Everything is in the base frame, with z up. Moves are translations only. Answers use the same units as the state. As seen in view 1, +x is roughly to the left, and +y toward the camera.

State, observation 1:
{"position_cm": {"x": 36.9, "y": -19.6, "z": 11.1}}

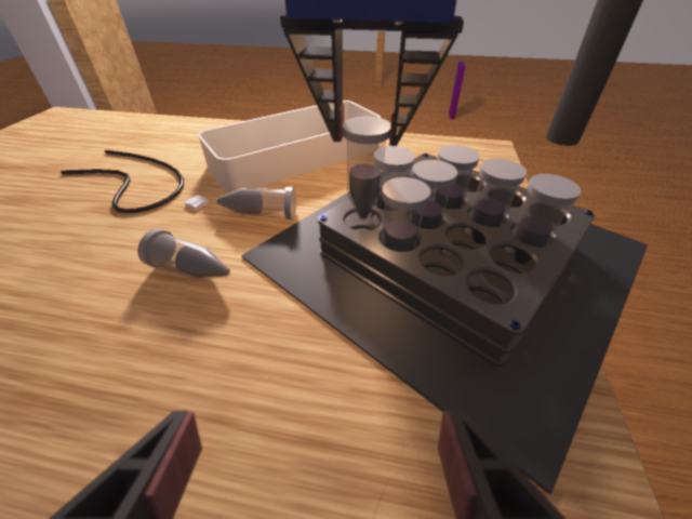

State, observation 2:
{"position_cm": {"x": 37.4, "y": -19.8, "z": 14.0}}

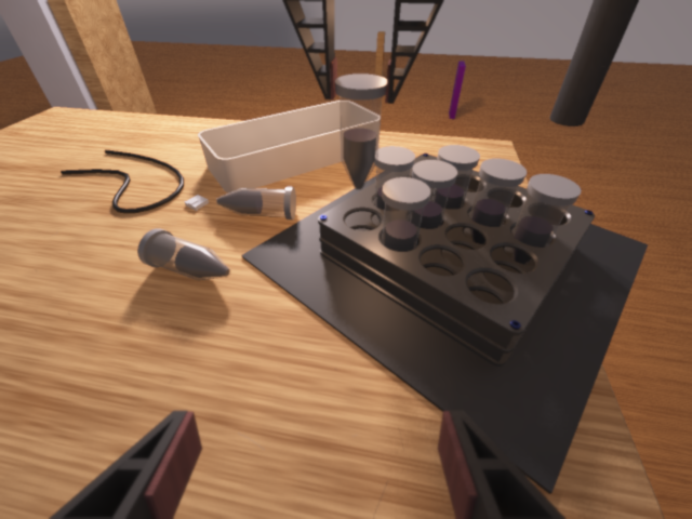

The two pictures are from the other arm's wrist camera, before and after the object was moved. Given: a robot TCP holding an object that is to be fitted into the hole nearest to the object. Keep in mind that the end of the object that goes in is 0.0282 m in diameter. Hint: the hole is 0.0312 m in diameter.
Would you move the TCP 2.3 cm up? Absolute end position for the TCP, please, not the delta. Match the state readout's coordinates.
{"x": 37.4, "y": -19.8, "z": 16.3}
